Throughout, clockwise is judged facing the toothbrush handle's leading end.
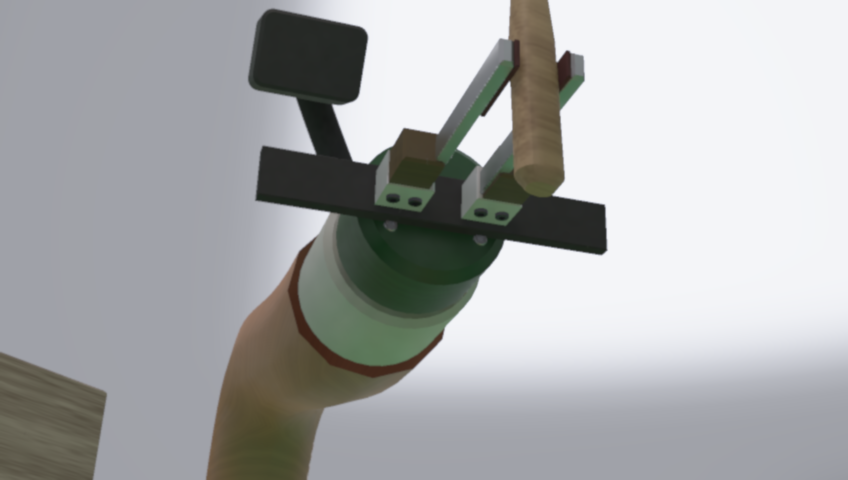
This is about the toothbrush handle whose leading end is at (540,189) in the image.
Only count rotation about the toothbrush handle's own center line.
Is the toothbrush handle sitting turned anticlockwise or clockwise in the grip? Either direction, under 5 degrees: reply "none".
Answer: clockwise
